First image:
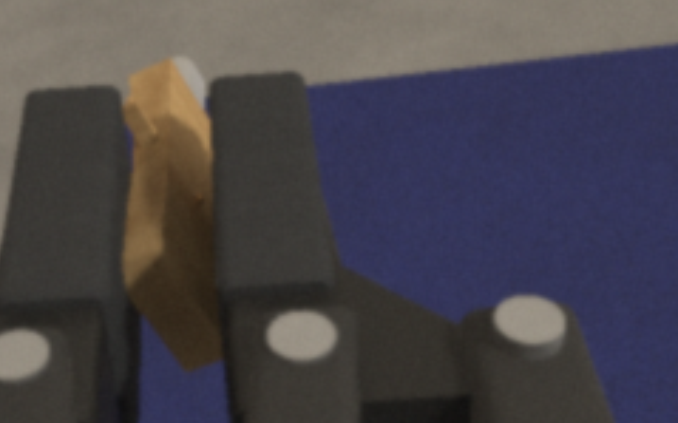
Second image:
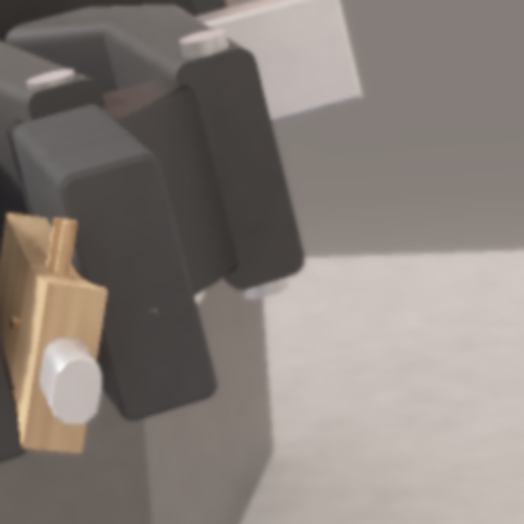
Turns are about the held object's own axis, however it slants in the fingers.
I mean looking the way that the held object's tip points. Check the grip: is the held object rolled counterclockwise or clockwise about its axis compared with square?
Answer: counterclockwise

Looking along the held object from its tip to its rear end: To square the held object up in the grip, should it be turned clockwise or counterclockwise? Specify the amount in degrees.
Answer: 23 degrees counterclockwise
